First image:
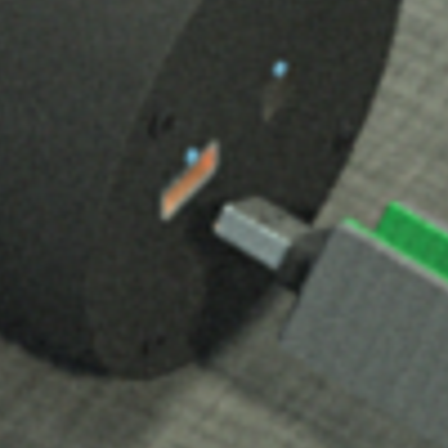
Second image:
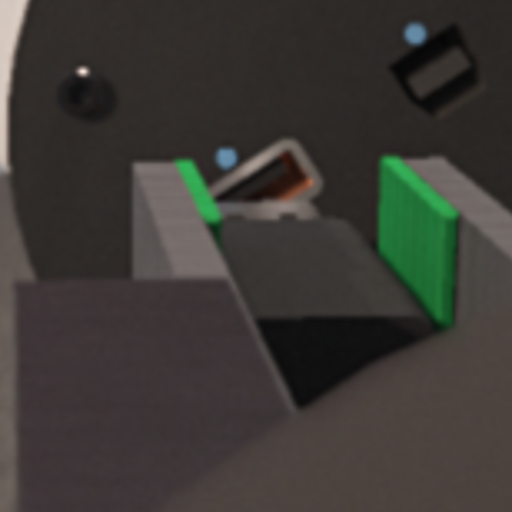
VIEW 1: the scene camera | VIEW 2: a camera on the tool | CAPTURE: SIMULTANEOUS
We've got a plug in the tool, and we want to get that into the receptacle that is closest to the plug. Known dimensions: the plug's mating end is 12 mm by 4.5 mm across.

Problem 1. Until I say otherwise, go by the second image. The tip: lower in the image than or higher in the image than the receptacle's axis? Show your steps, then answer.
Tip at (251, 222), receptacle at (253, 197)
Gap along the axis ≈ 9.4 mm
Pushed straight in, it lands at (241, 205)
Its miss has a component of 7.8 px down in the image
Scale that way ≈ 9.1 px/mm
Offset = 7.8 / 9.1 = 0.9 mm
=> lower

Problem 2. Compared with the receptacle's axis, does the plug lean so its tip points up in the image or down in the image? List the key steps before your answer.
Tip at (251, 222)
30 mm back along its center line: (310, 321)
If it were straight, that would be at (293, 296)
The difference has a component of 25.8 px down in the image
At about 11.81 px/mm, that's 25.8 / 11.81 = 2.2 mm
Its rear end leans asin(2.2 / 30) = 4° that way, so its tip points up in the image
=> up

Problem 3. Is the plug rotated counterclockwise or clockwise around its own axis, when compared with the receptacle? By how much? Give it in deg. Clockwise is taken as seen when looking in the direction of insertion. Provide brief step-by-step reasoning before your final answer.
Across its tip, its midline runs from (192, 223) to (309, 221)
Matched to the receptacle, that would run from (202, 254) to (300, 190)
So it's rolled about 34° clockwise
=> clockwise, 34°

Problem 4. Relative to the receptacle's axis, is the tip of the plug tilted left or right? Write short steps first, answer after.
Tip at (251, 222)
30 mm back along its center line: (310, 321)
If it were straight, that would be at (293, 296)
The difference has a component of 17.8 px right
At about 12.16 px/mm, that's 17.8 / 12.16 = 1.5 mm
Its rear end leans asin(1.5 / 30) = 3° that way, so its tip points left
=> left
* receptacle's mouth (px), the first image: (189, 180)
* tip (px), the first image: (235, 213)
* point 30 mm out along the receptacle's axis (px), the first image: (356, 268)
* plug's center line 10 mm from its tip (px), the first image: (290, 246)
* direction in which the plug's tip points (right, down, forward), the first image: [-0.80, -0.47, 0.36]
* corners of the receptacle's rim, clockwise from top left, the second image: (193, 210), (288, 147), (313, 184), (217, 246)
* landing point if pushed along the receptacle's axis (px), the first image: (183, 186)
